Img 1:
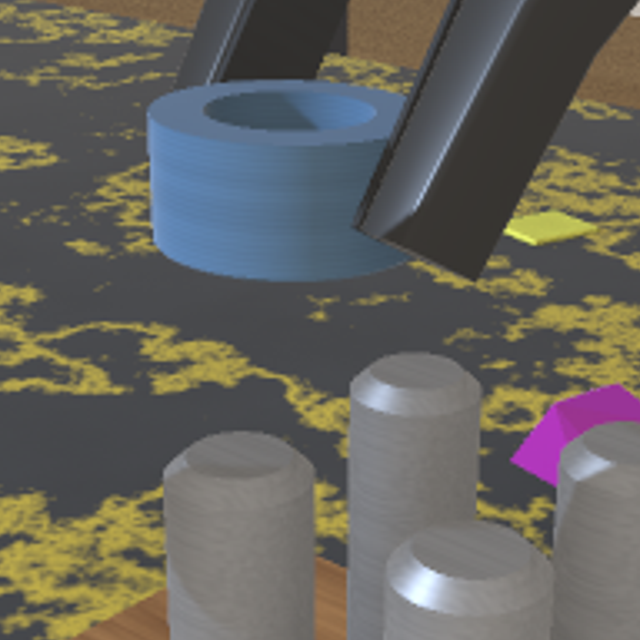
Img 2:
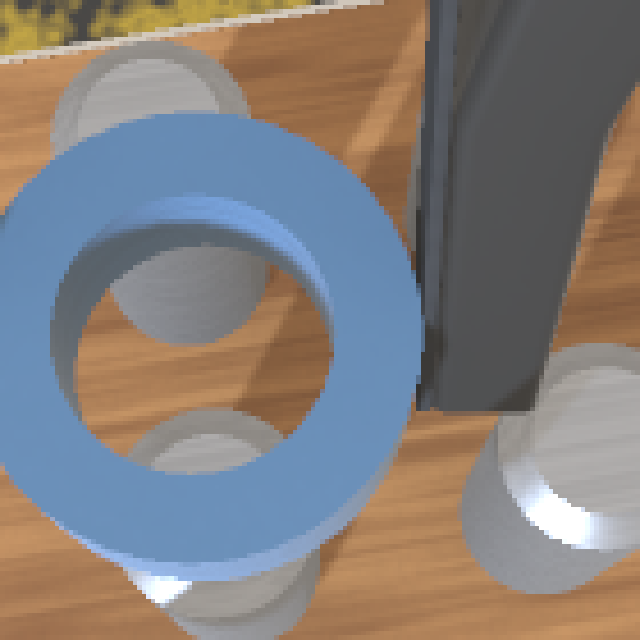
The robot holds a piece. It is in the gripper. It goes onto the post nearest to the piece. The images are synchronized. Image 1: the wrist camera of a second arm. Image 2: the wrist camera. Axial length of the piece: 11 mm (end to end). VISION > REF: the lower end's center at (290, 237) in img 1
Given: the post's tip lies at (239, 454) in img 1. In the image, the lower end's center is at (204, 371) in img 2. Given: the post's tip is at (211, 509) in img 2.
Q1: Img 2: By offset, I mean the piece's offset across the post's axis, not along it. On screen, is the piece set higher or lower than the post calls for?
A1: higher
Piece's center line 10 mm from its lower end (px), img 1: (290, 123)
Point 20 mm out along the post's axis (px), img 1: (234, 241)
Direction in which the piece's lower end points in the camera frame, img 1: [-0.04, 0.91, 0.41]
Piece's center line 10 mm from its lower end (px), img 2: (193, 336)
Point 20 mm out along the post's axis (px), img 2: (192, 468)
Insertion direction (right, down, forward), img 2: [0.00, 0.22, 0.98]
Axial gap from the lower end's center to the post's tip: 1.94 cm
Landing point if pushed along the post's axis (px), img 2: (221, 423)
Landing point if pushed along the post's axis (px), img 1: (291, 440)
